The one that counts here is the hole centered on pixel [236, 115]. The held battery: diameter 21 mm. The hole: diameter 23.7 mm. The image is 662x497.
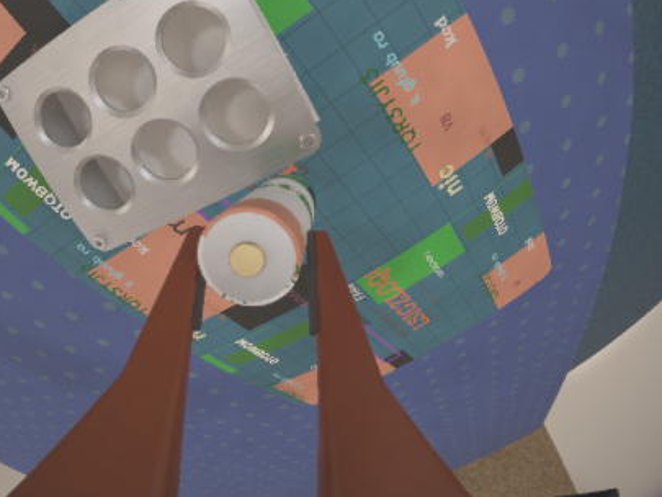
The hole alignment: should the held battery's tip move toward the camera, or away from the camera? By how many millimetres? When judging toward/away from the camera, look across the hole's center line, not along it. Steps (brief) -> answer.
Tip at (287, 202), hole at (236, 115)
Gap along the axis ≈ 8.8 mm
Pushed straight in, it lands at (286, 191)
Its miss has a component of 74.6 px away from the camera
Scale that way ≈ 2.53 px/mm
Offset = 74.6 / 2.53 = 29.5 mm
Answer: toward, 29.5 mm
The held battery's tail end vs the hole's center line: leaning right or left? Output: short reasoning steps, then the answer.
Tip at (287, 202)
50 mm back along its center line: (264, 235)
If it were straight, that would be at (295, 289)
The difference has a component of 33.9 px left
At about 4.02 px/mm, that's 33.9 / 4.02 = 8.4 mm
Its tail end leans asin(8.4 / 50) = 10° that way, so its tip points right
Answer: left
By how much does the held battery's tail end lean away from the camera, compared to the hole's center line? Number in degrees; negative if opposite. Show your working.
Tip at (287, 202)
50 mm back along its center line: (264, 235)
If it were straight, that would be at (295, 289)
The difference has a component of 47.3 px toward the camera
At about 3.2 px/mm, that's 47.3 / 3.2 = 14.8 mm
Its tail end leans asin(14.8 / 50) = 17° that way, so its tip points away from the camera
Answer: -17
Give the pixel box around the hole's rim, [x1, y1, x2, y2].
[204, 83, 269, 146]
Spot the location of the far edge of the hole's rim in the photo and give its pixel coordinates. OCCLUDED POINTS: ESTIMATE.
(235, 146)
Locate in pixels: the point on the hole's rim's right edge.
(269, 116)
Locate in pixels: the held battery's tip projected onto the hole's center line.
(234, 122)
